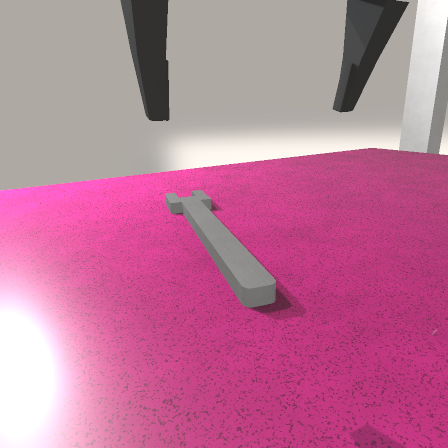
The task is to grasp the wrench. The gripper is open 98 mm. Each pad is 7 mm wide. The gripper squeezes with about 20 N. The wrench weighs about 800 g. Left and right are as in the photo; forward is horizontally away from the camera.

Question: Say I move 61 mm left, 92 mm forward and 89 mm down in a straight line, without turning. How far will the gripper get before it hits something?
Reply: All the way
